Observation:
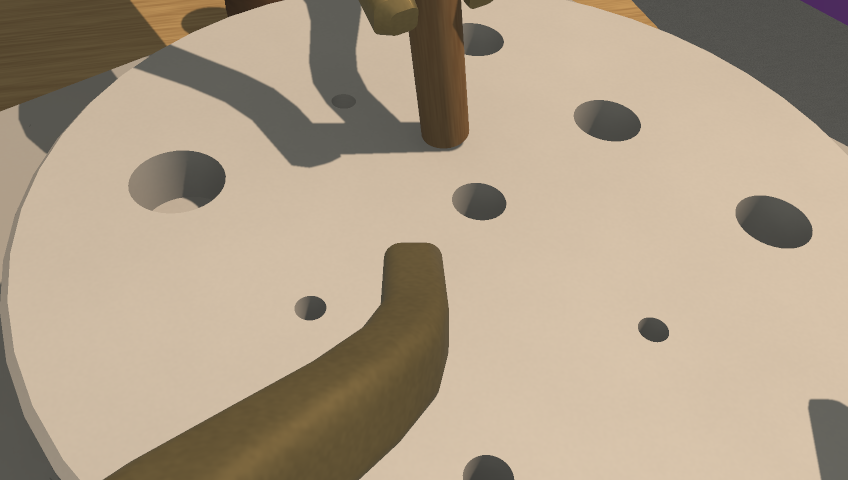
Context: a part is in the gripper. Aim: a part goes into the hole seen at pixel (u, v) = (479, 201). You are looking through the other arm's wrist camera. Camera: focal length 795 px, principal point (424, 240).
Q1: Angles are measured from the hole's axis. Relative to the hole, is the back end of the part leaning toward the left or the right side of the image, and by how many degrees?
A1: Toward the left side, 8 degrees
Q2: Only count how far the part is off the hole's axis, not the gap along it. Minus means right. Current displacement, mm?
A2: 8.7 mm
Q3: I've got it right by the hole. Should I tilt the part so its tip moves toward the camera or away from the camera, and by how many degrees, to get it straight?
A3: Tip toward the camera, 6°
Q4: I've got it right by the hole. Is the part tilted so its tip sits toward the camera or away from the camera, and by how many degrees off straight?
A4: Tip away from the camera, 6°
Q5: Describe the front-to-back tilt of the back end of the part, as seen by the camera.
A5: Leaning toward the camera
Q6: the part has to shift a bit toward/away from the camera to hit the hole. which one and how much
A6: toward, 18.6 mm
